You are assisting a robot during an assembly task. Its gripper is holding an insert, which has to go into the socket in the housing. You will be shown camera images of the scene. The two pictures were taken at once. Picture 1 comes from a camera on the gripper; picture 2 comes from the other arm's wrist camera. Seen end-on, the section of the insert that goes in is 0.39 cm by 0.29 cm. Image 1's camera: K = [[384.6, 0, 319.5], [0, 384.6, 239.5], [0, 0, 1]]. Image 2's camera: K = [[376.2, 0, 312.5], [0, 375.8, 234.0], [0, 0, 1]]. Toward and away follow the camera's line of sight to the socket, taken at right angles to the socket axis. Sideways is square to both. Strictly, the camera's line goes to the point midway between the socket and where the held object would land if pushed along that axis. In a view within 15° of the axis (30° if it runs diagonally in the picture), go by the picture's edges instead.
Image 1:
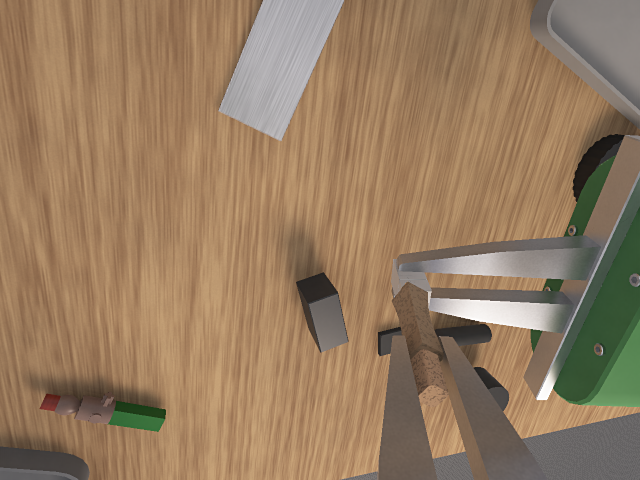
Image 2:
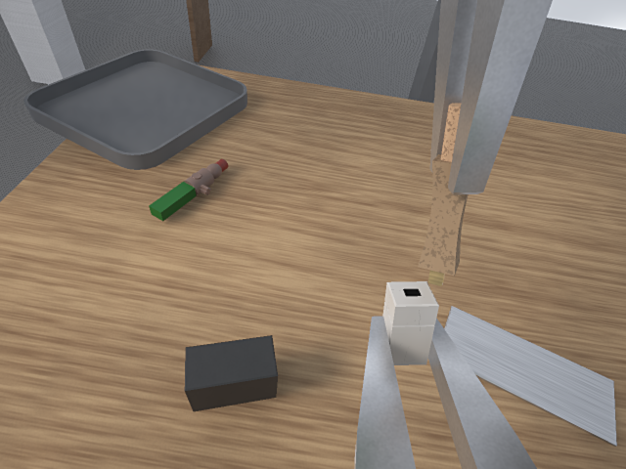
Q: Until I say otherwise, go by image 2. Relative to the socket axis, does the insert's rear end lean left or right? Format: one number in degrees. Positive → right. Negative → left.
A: -1
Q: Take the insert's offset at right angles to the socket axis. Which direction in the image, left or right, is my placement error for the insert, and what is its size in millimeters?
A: Right, 6.0 mm
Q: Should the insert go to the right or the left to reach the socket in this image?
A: The left
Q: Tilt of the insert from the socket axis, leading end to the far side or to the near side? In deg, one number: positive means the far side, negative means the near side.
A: -3
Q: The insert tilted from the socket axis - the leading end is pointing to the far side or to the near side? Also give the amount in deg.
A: near side, 3°
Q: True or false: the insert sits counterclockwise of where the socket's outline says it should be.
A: False.
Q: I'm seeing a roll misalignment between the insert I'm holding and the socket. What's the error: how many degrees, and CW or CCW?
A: 30° CW
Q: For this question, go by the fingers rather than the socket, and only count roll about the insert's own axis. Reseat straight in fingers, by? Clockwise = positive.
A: -30°
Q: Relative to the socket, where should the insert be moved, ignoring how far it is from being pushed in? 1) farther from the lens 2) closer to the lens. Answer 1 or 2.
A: 2
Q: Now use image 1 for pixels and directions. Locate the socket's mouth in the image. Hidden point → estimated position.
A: [415, 303]
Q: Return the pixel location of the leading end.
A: [407, 286]
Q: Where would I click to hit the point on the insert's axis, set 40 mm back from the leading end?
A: [425, 367]
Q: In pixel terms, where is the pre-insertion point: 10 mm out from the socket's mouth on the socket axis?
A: [421, 320]
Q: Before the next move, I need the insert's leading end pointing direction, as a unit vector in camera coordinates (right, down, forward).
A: [0.06, -0.47, 0.88]
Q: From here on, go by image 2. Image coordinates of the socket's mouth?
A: [412, 292]
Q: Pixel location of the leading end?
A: [435, 282]
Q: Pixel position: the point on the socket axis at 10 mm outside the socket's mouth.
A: [416, 263]
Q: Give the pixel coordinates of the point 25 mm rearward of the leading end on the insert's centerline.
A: [449, 203]
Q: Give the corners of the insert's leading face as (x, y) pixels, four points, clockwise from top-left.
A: [430, 278], [443, 281], [441, 286], [427, 283]
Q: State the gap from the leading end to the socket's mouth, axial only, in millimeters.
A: 0.3 mm
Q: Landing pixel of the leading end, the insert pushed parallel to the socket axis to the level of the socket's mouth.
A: [435, 283]
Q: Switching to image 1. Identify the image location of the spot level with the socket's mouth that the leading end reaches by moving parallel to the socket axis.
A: [407, 286]
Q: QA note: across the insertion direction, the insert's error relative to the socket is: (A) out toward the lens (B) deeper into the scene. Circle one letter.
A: A
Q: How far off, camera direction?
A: 9.1 mm too close to the camera.
